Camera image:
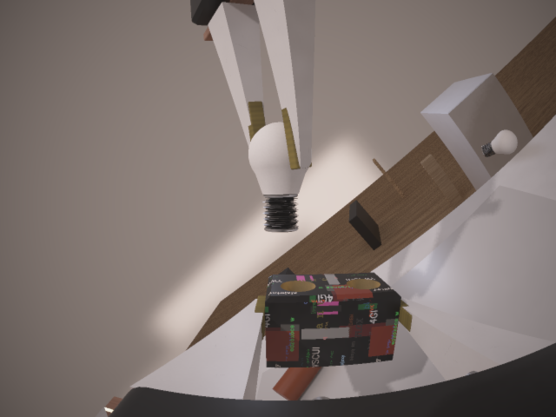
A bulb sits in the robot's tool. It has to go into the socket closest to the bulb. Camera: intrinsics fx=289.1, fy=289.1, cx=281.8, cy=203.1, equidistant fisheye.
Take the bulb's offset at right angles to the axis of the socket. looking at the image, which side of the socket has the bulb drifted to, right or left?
left
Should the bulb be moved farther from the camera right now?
Yes
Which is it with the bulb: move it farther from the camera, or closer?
Move it farther from the camera, 4.1 mm.
